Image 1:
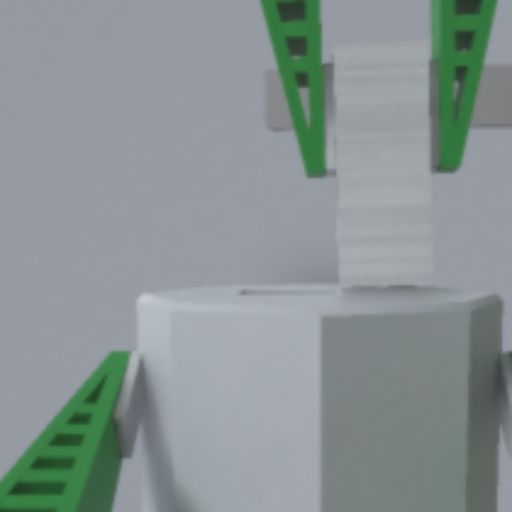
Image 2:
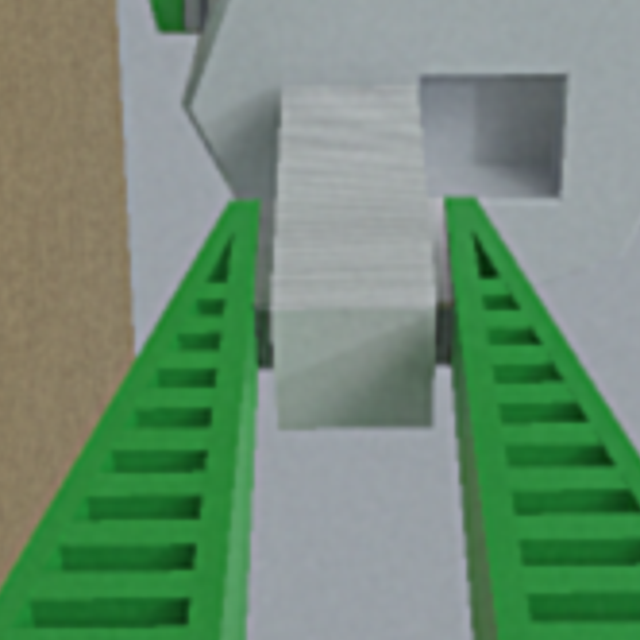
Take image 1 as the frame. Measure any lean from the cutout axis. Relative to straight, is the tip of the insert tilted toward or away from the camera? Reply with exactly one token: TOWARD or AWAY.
TOWARD
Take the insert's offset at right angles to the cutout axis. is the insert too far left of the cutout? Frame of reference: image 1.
no
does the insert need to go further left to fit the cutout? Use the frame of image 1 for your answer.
yes
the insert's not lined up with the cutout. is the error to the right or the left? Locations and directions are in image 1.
to the right
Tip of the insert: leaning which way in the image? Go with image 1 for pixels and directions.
Right
